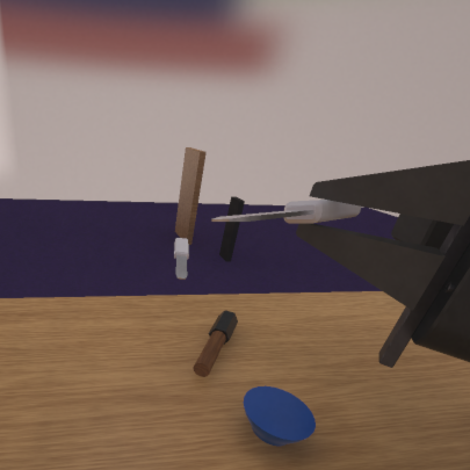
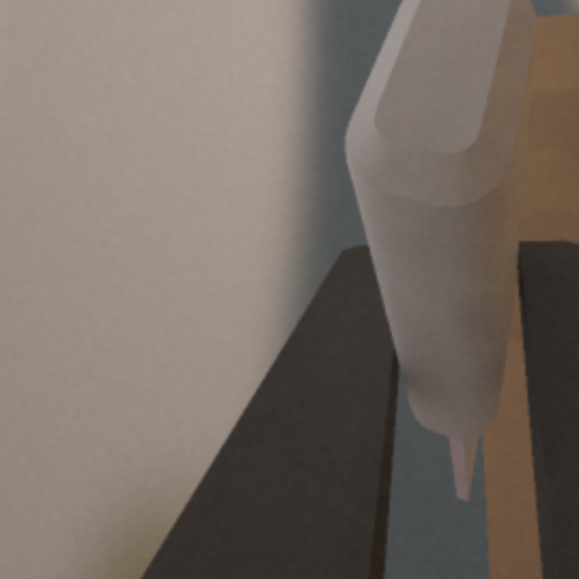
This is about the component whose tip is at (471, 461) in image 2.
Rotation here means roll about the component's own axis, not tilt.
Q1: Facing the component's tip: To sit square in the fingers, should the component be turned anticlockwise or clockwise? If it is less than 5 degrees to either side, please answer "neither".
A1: clockwise

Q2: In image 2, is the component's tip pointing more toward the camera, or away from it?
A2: away

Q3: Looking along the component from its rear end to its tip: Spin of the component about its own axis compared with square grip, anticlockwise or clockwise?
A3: clockwise

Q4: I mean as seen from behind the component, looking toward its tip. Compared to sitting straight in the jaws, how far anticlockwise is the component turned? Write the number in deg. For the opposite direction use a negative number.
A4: -14

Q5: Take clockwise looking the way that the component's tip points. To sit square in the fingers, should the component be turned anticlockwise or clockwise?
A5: anticlockwise
